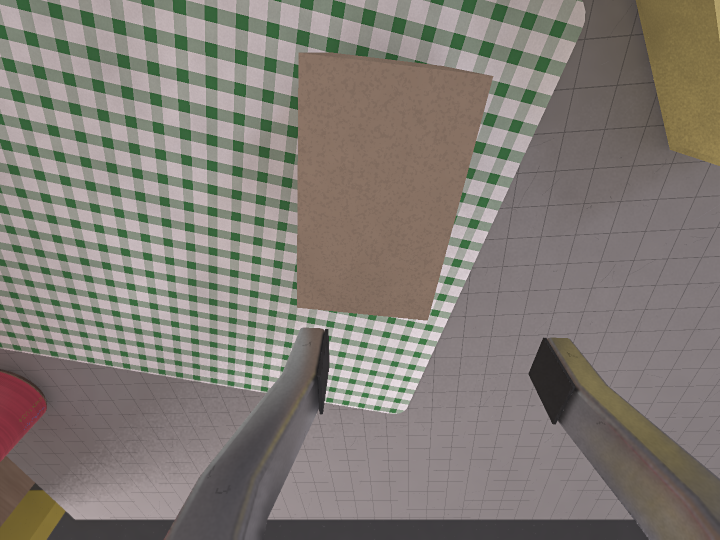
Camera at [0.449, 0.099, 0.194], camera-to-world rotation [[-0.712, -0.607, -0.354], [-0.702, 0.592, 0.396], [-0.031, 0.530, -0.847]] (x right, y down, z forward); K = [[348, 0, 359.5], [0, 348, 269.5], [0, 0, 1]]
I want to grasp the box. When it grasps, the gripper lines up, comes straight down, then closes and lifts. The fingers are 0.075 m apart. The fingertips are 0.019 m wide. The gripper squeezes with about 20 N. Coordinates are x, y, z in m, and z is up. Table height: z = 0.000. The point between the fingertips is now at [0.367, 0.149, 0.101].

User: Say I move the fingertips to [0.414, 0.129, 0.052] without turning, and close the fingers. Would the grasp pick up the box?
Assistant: Yes

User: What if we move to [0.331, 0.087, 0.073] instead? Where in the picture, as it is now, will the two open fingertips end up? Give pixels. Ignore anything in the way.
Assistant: [504, 266] and [694, 273]

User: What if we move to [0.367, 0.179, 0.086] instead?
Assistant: [285, 357] and [457, 364]

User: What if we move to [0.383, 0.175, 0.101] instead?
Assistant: [251, 359] and [449, 367]

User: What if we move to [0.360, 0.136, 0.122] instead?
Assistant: [366, 388] and [612, 398]

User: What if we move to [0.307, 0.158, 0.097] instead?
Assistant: [414, 423] and [583, 430]

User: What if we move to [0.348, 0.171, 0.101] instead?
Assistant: [326, 399] and [509, 407]

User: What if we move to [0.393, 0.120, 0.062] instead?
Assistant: [337, 207] and [524, 214]

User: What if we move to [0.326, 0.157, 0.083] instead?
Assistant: [386, 375] and [550, 382]
